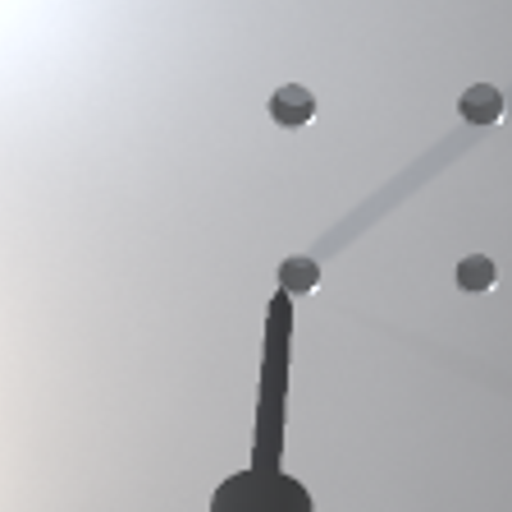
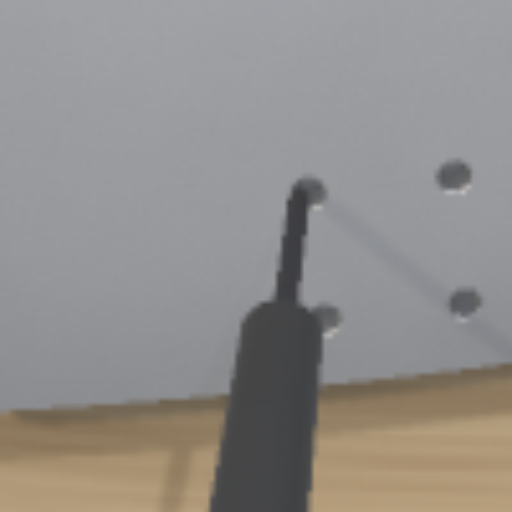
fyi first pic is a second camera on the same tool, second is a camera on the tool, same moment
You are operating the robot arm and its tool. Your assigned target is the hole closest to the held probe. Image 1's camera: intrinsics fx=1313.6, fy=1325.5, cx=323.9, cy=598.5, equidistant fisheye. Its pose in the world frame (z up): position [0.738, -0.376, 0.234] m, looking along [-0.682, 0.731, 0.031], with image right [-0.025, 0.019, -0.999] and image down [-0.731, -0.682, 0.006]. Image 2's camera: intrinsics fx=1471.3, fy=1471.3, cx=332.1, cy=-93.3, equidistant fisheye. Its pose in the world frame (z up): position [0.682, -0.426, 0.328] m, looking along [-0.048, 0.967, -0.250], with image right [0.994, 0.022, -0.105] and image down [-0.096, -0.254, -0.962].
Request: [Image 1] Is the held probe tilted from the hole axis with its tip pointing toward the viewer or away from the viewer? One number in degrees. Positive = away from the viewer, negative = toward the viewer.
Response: -4
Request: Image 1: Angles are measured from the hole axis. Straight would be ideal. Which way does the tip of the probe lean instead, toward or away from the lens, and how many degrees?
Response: Toward the lens, 4°
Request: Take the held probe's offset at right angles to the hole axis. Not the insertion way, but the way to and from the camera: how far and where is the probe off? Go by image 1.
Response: 1.0 mm too far from the camera
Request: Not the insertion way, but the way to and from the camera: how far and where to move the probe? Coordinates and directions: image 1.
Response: 1.0 mm closer to the camera
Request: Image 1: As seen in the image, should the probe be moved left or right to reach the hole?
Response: Right
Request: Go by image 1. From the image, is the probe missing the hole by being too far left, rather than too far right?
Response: Yes
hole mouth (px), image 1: (299, 276)
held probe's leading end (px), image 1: (282, 288)
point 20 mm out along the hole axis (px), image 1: (292, 363)
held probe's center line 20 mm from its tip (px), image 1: (272, 389)
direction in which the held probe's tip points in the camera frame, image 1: [0.02, -0.69, 0.72]
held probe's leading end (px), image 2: (300, 186)
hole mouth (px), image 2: (307, 194)
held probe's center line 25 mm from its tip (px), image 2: (289, 276)
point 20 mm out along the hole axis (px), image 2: (310, 263)
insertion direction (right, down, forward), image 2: [-0.03, -0.25, 0.97]
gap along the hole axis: 1.3 mm
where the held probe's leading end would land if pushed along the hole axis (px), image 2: (300, 182)
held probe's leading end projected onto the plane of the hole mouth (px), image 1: (282, 282)
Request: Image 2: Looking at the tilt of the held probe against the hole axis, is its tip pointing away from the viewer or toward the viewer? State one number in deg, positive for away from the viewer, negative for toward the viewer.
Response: 0
